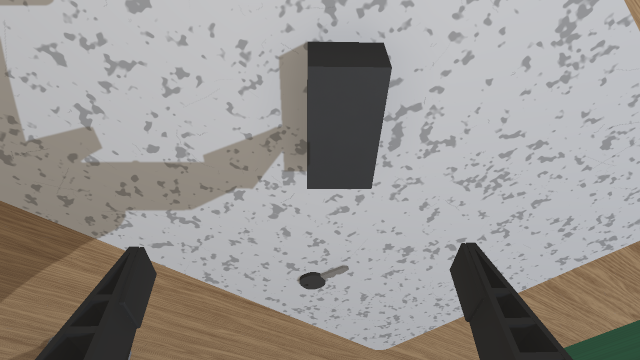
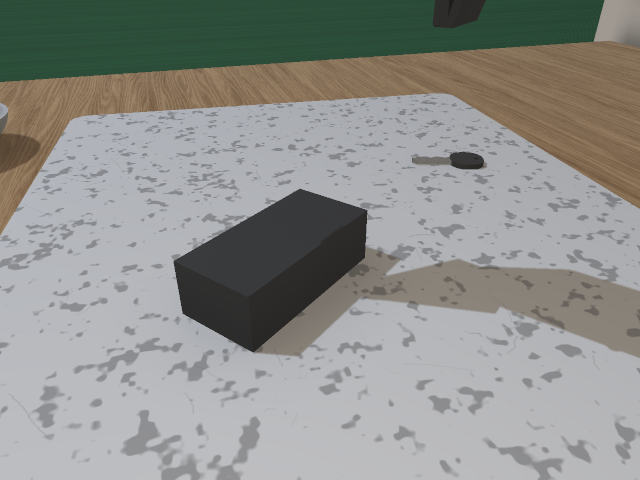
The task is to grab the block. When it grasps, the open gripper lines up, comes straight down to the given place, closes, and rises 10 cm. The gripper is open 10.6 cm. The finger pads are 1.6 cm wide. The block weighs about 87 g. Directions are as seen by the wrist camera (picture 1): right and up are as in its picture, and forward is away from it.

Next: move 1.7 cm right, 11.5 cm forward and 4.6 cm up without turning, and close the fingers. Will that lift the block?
Yes
